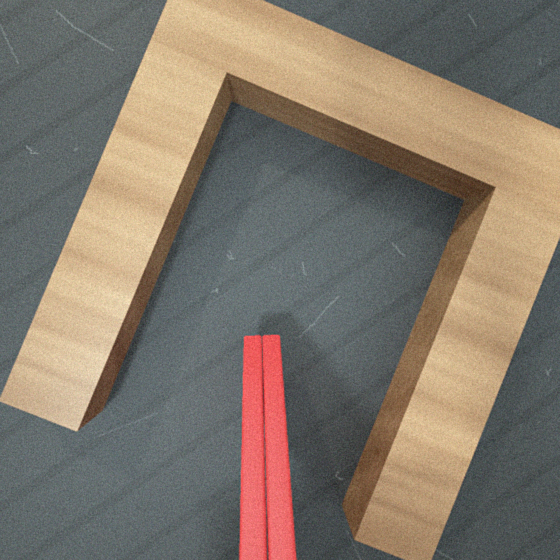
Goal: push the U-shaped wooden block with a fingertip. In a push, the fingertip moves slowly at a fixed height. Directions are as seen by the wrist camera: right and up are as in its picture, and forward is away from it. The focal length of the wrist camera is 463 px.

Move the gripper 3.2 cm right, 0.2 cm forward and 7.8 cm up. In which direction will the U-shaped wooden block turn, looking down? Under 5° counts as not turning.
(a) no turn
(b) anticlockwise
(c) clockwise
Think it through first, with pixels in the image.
The push goes from (262, 368) to (397, 38).
In the image, it goes mostly up.
The center of mass is at (318, 230).
The push's line passes through the center of mass.
Pushing up, through the center of mass, slides it with almost no turn.
Answer: a

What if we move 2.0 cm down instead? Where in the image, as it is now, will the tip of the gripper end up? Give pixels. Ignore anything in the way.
(262, 452)

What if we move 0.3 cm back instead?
(262, 371)

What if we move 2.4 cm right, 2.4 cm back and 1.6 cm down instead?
(390, 483)

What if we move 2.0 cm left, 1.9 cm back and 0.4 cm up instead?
(153, 365)
